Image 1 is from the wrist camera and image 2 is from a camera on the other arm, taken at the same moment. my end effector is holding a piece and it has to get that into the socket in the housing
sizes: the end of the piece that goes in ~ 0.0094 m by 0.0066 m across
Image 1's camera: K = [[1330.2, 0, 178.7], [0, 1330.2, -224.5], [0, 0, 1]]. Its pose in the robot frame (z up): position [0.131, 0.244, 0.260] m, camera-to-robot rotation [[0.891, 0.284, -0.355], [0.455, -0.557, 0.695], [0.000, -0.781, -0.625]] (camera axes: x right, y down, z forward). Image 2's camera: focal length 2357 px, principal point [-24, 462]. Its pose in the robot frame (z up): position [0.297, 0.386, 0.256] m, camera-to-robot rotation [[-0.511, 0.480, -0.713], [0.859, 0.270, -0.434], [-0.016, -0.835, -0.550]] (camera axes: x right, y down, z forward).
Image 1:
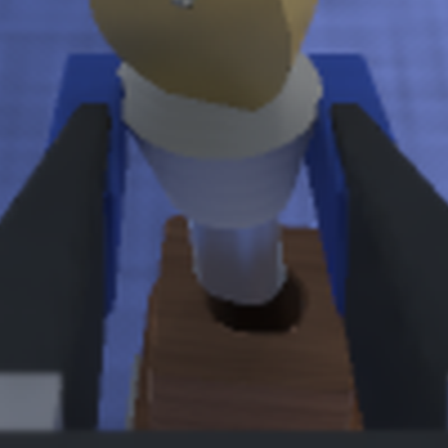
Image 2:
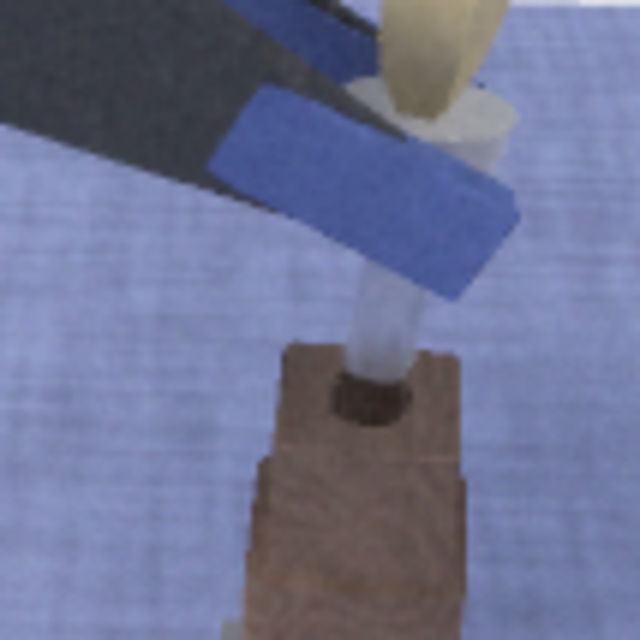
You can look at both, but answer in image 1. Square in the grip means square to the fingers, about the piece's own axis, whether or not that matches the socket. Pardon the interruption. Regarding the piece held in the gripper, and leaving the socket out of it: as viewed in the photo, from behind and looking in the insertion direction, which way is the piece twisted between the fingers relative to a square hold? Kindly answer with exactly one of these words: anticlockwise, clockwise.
clockwise

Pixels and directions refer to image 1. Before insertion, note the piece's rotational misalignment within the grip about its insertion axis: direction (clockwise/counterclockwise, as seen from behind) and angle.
Clockwise, 21.4°

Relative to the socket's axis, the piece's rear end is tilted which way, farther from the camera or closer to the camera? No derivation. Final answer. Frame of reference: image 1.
Farther

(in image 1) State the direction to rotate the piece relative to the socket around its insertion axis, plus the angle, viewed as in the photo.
counterclockwise, 15.3°

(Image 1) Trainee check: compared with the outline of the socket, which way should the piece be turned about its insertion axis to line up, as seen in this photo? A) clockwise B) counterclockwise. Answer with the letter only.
B

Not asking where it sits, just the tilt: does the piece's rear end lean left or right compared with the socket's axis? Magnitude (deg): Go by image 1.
Left, 6.6°

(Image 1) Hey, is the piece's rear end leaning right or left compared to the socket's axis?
Left

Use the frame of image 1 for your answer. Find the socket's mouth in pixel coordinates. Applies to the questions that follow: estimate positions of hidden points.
[256, 297]

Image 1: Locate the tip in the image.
[240, 275]

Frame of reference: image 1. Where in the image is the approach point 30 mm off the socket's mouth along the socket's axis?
[267, 121]

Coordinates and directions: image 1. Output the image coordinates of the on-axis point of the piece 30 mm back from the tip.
[214, 69]

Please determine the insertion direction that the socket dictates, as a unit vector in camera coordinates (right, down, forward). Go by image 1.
[0.00, 0.78, 0.62]

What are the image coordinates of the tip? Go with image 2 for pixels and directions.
[377, 363]

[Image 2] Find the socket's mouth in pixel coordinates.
[369, 397]

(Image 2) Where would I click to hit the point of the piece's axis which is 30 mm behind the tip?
[432, 82]

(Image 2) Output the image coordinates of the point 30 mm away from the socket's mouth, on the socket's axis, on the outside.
[393, 128]

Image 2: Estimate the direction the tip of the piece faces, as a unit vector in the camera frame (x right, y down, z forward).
[-0.10, 0.88, 0.46]

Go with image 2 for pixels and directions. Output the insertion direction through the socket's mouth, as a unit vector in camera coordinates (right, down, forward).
[0.02, 0.83, 0.55]

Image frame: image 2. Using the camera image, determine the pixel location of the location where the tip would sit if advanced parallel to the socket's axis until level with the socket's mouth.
[375, 388]

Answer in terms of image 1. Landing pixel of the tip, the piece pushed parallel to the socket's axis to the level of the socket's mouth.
[239, 291]
